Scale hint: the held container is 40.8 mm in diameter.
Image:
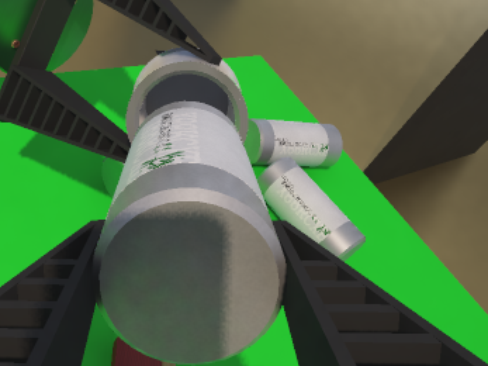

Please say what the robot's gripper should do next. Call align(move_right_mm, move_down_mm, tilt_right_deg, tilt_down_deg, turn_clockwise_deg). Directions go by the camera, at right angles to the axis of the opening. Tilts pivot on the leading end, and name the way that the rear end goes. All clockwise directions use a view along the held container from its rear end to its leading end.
align(0.0, 0.0, 0, 0, 0)
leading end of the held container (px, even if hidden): [187, 154]
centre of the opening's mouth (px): [186, 122]
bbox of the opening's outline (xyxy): [138, 74, 235, 168]
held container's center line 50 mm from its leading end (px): [187, 209]
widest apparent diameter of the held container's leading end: 101 px
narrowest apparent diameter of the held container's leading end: 95 px
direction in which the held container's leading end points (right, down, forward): [0.05, -0.22, 0.97]
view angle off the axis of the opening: 14°

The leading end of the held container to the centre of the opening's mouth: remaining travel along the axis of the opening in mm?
Hard to tell from nearly end-on: roughly 42 to 68 mm. A look from the side would settle it.
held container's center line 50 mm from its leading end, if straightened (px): [187, 209]
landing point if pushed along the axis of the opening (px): [186, 122]
